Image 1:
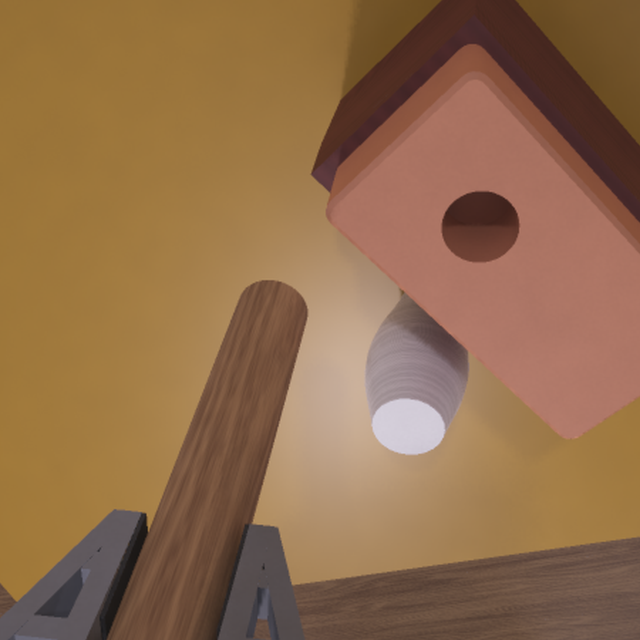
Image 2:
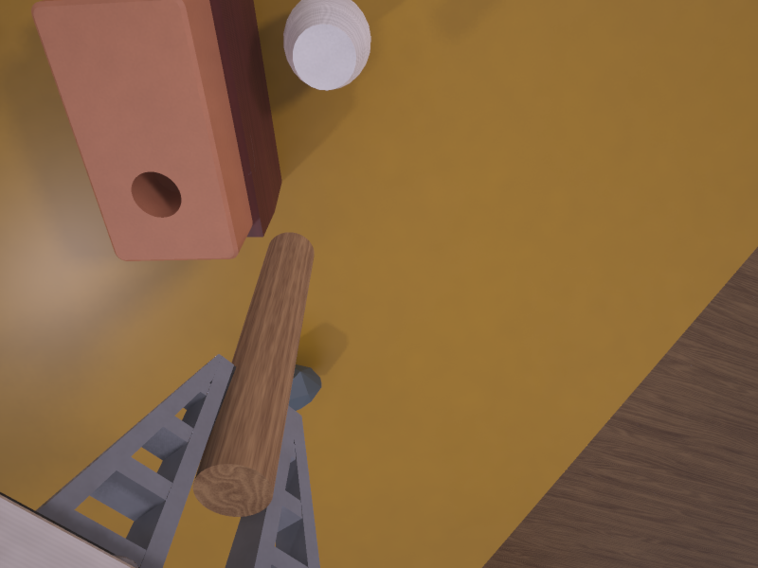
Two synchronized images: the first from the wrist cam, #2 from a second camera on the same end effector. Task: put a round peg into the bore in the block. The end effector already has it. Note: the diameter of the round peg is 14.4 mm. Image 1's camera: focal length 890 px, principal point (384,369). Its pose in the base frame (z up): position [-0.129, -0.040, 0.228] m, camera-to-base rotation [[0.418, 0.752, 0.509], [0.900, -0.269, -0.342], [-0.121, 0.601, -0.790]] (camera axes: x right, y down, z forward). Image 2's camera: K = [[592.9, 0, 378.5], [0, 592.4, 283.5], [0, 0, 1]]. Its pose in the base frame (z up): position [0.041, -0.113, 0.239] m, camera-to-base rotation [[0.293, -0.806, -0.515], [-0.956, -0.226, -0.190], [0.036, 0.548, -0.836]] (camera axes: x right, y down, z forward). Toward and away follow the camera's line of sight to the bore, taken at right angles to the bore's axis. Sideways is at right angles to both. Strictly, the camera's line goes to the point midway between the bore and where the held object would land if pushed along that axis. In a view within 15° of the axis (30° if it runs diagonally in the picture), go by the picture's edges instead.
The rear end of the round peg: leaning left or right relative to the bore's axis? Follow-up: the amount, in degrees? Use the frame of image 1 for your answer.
left, 1°

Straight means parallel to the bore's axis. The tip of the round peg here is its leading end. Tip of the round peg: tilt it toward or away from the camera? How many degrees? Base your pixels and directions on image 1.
Away, 4°

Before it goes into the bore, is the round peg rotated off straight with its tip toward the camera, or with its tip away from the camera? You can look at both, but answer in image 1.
It's rotated with its tip toward the camera.

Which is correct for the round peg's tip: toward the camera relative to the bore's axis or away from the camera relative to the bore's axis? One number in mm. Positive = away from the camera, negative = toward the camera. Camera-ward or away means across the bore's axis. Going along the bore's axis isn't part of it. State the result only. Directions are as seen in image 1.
21.6

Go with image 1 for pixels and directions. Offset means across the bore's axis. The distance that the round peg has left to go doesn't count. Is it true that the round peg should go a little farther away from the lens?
No
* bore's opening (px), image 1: (480,227)
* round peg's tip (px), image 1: (273,309)
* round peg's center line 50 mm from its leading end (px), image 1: (216,481)
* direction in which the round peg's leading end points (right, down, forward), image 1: [0.08, -0.61, 0.79]
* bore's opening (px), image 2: (156,195)
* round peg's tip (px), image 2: (291,252)
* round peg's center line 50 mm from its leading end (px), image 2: (266,352)
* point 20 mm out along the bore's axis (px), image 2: (130,225)
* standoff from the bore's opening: 6.7 mm
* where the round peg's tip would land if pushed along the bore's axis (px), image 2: (294,242)
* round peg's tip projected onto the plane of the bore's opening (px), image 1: (278,294)
